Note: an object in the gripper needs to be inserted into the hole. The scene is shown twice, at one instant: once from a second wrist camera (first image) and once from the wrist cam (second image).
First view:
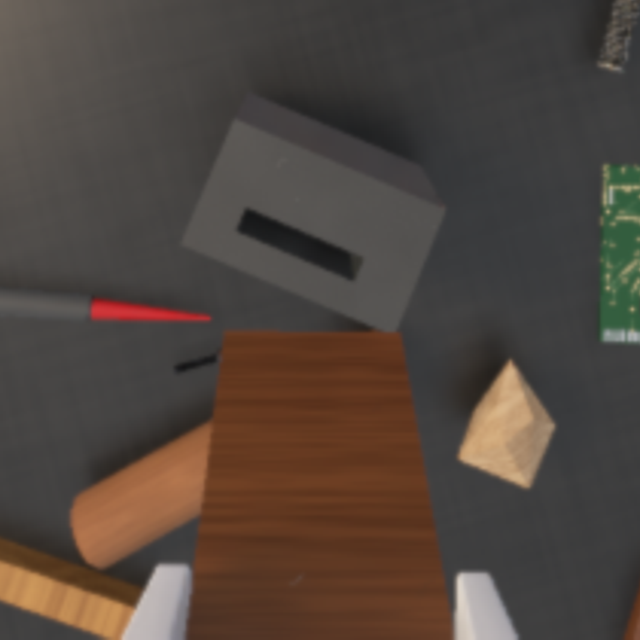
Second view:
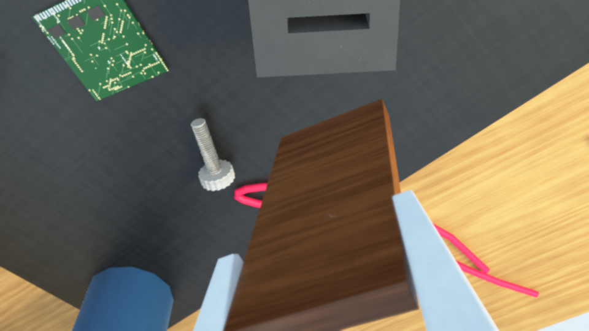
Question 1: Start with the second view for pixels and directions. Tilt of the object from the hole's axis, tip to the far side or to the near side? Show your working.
If it were straight, the object would be seen about 34° from end-on
It's seen about 23° from end-on
Its rear end leans 34 - 23 = 11° to the near side, so its tip points to the far side
Answer: Far side
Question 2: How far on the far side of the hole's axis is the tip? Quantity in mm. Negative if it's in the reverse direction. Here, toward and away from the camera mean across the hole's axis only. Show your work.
The second view: tip at (334, 126), hole at (328, 23)
The first view: tip at (312, 345), hole at (300, 244)
Let g be the gap along the axis, d the offset away from the second view's camera, and s the offset to the right in the second view
s ≈ -2.7 mm
In the second view it looks 34.3 mm out along the axis: 0.39 g + 0.92 d + 0.01 s = 34.3
In the first view it looks 20.2 mm out along the axis: 0.26 g - 0.93 d - 0.27 s = 20.2
Solving: g = 82.8 mm, d = 2.2 mm
Answer: 2.2
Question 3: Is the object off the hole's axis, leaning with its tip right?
Yes
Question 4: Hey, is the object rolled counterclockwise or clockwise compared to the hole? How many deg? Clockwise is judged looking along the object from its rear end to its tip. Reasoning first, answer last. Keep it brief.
Across its tip, its midline runs from (285, 144) to (385, 107)
Matched to the hole, that would run from (280, 126) to (389, 126)
So it's rolled about 22° counterclockwise
Answer: Counterclockwise, 22°
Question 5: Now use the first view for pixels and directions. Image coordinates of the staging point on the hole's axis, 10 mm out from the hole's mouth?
(299, 254)
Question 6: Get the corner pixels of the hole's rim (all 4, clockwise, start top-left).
(245, 206), (364, 257), (354, 282), (235, 231)
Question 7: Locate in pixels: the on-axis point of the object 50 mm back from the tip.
(316, 526)
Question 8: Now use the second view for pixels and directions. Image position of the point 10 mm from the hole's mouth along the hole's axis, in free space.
(329, 32)
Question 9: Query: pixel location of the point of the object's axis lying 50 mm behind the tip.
(327, 200)
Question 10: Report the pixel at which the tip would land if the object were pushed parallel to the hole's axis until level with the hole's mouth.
(323, 28)
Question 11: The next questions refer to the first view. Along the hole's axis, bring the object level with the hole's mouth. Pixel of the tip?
(311, 240)
